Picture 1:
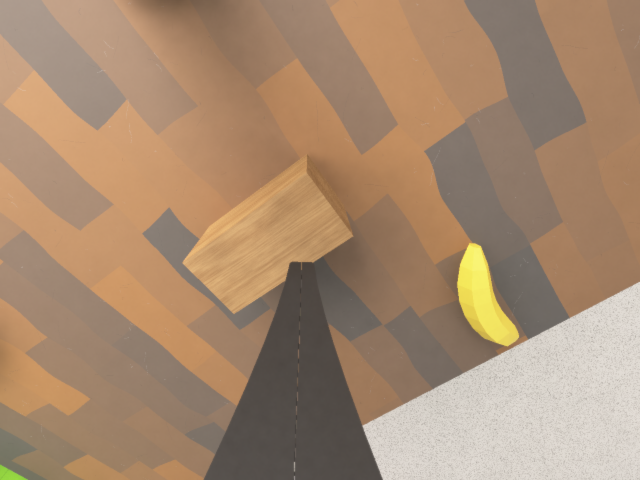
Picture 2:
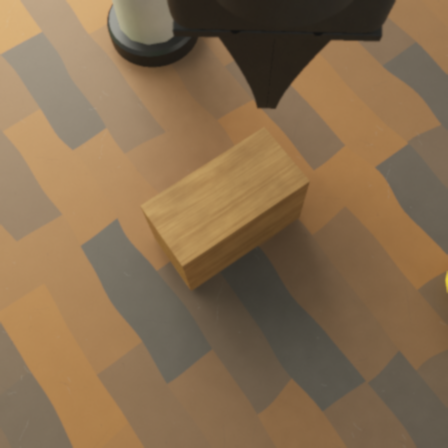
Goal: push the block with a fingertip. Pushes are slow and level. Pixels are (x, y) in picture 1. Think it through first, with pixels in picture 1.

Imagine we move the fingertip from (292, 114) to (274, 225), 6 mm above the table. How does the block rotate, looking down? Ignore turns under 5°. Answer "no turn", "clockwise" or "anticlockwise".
Center of mass: (272, 230)
Looking along the push, its line passes 1 mm left of the center of mass.
The fingertip meets that side 47° from head-on, so it slides along it, and the force ends up left of the center of mass.
That turns it clockwise.
Answer: clockwise
